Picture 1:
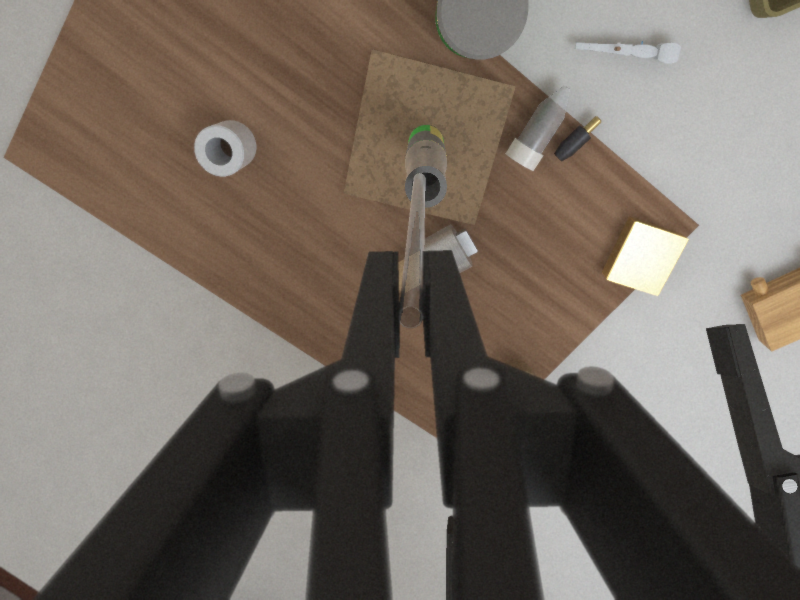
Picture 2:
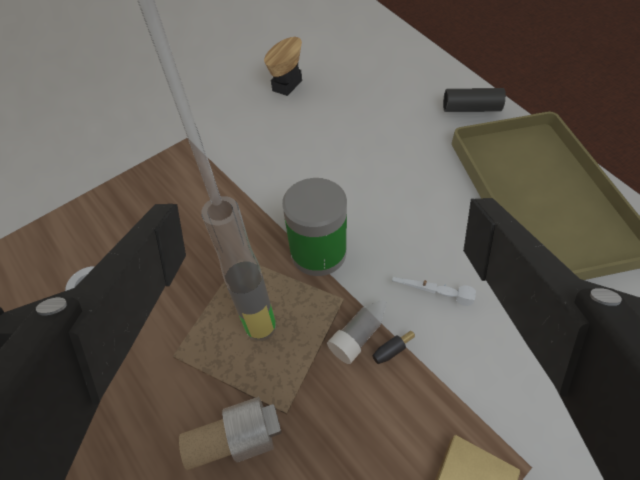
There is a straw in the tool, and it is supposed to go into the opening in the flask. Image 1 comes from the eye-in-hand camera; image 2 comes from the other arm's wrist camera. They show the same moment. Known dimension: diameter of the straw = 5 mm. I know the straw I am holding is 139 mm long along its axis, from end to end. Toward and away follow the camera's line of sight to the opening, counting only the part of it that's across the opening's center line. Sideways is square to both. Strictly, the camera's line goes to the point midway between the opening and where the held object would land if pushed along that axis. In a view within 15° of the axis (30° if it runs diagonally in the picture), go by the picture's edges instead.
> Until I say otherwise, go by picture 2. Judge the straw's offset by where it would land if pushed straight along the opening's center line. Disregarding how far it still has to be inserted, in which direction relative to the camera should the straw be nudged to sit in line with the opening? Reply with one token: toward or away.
toward
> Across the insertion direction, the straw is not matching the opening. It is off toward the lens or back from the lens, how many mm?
Back from the lens, 4.6 mm.
